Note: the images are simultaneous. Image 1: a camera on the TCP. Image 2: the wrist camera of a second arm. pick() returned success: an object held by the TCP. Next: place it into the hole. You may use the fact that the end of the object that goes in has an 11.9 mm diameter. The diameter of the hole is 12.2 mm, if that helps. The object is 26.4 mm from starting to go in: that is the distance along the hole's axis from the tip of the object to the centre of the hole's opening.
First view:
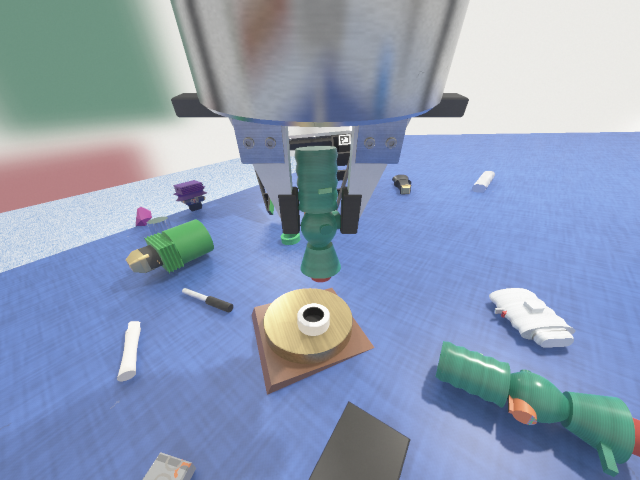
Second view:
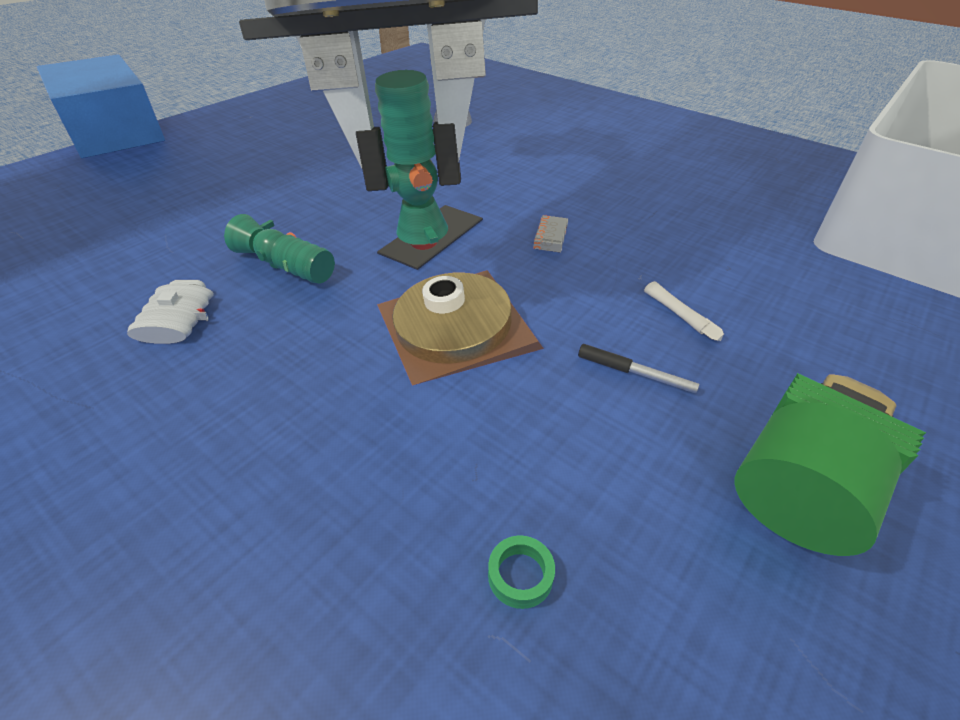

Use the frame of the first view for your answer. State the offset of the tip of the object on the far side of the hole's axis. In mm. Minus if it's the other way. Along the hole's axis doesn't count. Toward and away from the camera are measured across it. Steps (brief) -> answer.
The first view: leading end at (321, 276), hole at (313, 314)
The second view: leading end at (424, 242), hole at (442, 288)
Let g be the gap along the axis, d the offset away from the first view's camera, and s the offset to the right in the first view
s ≈ 4.5 mm
In the first view it looks 19.8 mm out along the axis: 0.72 g + 0.69 d - 0.01 s = 19.8
In the second view it looks 20.6 mm out along the axis: 0.79 g - 0.61 d + 0.08 s = 20.6
Solving: g = 26.5 mm, d = 1.1 mm
=> 1.1
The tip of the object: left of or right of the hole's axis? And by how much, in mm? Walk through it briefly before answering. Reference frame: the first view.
Leading end at (321, 276), hole at (313, 314)
Gap along the axis ≈ 26.4 mm
Pushed straight in, it lands at (320, 312)
Its miss has a component of 7.5 px right
Scale that way ≈ 1.68 px/mm
Offset = 7.5 / 1.68 = 4.5 mm
=> right, 4.5 mm
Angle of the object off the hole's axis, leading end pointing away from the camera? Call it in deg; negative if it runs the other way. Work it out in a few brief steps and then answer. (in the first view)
If it were straight, the object would be seen about 55° from end-on
It's seen about 55° from end-on
Its tail end leans 55 - 55 = 0°
=> 0
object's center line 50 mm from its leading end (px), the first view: (317, 185)
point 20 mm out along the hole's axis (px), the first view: (313, 287)
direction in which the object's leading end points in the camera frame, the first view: [0.04, 0.90, 0.44]
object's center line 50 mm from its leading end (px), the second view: (407, 126)
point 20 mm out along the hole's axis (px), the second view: (436, 252)
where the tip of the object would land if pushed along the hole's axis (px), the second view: (433, 290)
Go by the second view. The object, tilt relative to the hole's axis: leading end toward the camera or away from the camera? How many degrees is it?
away, 1°
